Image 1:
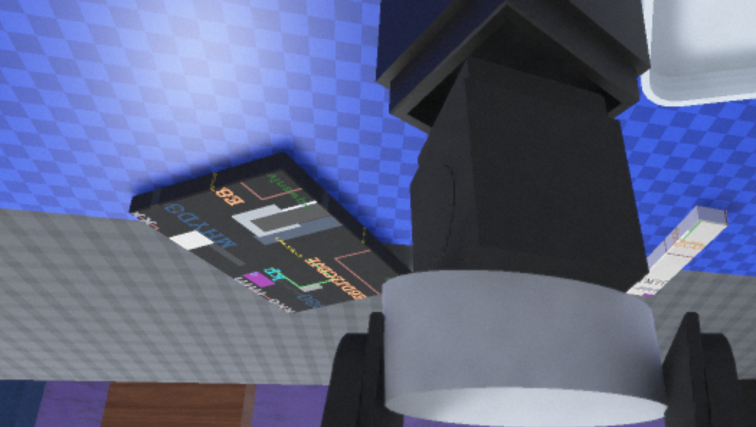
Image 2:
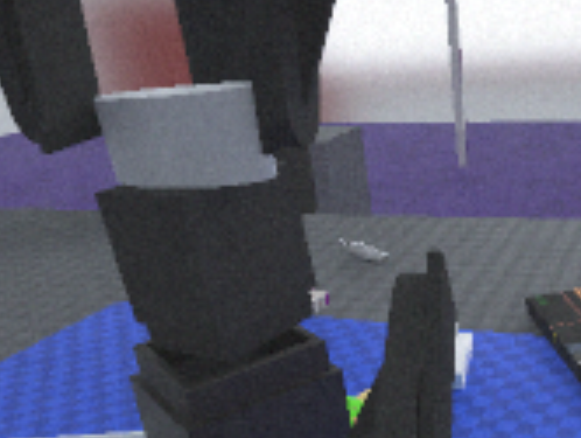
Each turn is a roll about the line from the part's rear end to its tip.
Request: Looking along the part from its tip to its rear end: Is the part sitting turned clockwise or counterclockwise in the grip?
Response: Counterclockwise
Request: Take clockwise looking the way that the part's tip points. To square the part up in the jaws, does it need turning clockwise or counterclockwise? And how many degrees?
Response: Counterclockwise, 26 degrees
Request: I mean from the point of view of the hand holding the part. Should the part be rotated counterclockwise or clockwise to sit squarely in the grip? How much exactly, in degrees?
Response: Counterclockwise, 26 degrees
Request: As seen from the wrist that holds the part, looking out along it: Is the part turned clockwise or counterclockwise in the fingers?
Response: Clockwise
